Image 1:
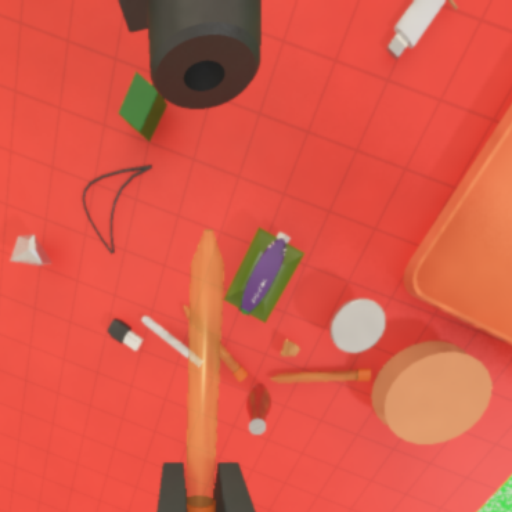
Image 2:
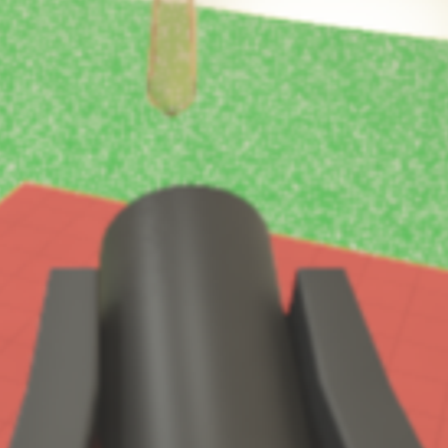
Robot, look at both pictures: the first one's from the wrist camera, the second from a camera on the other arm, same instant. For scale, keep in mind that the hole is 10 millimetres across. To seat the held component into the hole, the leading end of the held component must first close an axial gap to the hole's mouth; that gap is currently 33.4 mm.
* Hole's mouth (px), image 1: (204, 76)
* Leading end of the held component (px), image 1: (208, 230)
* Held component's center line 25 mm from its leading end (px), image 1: (205, 334)
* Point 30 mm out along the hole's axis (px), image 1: (206, 219)
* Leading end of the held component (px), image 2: (171, 110)
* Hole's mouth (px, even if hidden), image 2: (185, 248)
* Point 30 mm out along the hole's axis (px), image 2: (174, 134)
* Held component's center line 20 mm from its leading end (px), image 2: (172, 61)
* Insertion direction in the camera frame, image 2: [0.00, 0.74, -0.67]
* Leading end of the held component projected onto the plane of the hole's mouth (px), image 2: (182, 236)
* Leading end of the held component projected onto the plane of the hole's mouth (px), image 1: (205, 68)

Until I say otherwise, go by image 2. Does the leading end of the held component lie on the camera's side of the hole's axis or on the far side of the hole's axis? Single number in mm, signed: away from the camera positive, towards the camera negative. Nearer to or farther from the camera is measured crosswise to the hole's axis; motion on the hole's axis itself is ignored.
-2.5

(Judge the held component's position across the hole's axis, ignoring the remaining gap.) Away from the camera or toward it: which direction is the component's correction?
Away from the camera.

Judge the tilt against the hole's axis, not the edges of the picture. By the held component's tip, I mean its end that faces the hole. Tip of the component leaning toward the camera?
Yes

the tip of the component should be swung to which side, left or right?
right

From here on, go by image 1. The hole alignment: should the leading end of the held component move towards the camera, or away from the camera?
Away

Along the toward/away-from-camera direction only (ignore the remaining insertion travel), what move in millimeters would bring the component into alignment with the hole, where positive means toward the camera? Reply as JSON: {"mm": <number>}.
{"mm": -2.5}
